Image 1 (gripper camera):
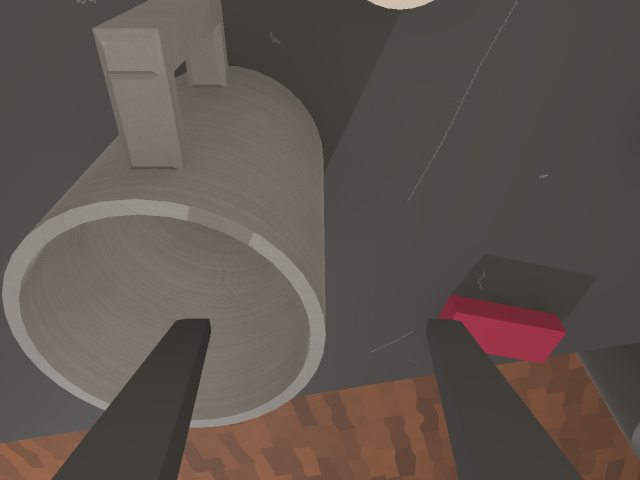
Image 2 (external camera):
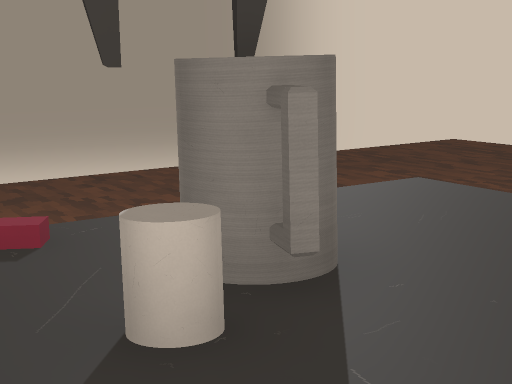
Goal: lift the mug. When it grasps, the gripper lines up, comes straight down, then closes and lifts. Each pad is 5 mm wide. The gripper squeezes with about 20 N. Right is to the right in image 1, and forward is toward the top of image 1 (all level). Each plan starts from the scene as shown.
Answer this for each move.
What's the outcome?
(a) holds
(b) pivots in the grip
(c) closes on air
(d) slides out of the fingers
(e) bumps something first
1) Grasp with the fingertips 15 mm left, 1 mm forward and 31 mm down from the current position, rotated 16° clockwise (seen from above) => a
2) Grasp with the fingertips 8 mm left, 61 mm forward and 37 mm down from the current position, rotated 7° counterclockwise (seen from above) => e
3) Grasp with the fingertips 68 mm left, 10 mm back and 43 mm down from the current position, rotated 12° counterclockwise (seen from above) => a
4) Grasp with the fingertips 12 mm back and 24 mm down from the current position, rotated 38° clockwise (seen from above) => a
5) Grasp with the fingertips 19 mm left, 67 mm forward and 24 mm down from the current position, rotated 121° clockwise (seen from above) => e
